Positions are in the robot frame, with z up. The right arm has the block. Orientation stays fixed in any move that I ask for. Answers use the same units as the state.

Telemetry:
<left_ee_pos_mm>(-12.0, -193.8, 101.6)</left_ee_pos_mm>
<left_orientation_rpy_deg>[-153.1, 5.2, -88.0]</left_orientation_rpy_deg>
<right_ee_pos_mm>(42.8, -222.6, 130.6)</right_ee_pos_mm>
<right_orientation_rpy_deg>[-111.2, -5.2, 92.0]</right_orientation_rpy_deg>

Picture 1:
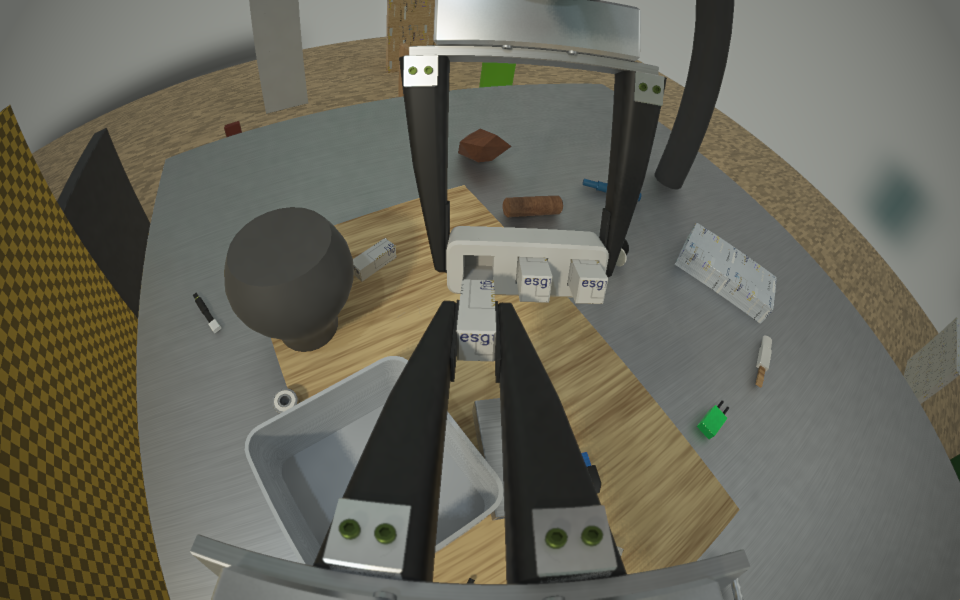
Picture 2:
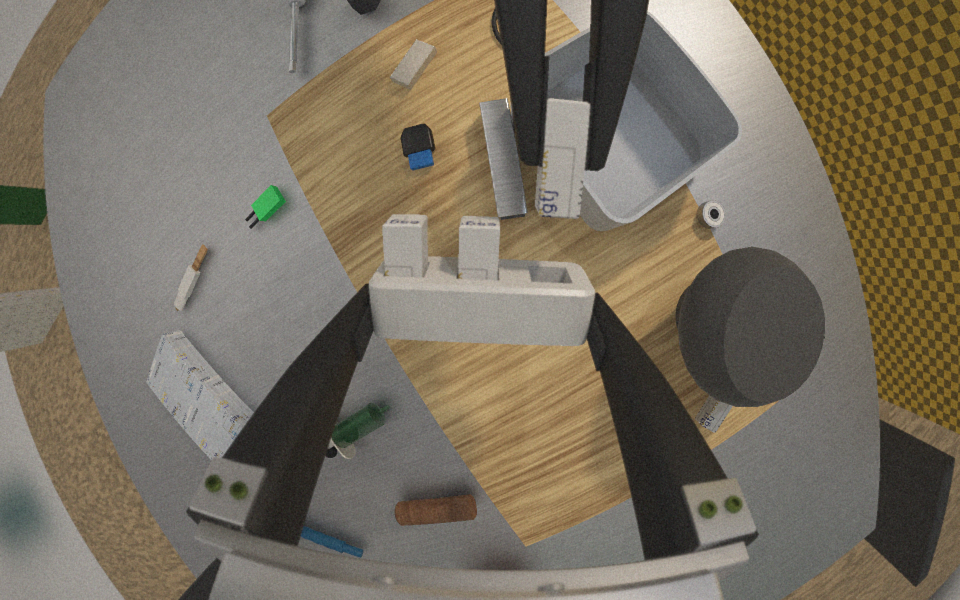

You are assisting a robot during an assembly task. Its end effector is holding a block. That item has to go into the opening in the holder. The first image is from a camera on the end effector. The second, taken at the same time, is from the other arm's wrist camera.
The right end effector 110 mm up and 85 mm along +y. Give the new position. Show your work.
Now at (42.8, -222.6, 130.6)
Move by (0.0, 85.0, 110.0)
x: 42.8 + 0.0 = 42.8
y: -222.6 + 85.0 = -137.6
z: 130.6 + 110.0 = 240.6
Answer: (42.8, -137.6, 240.6)
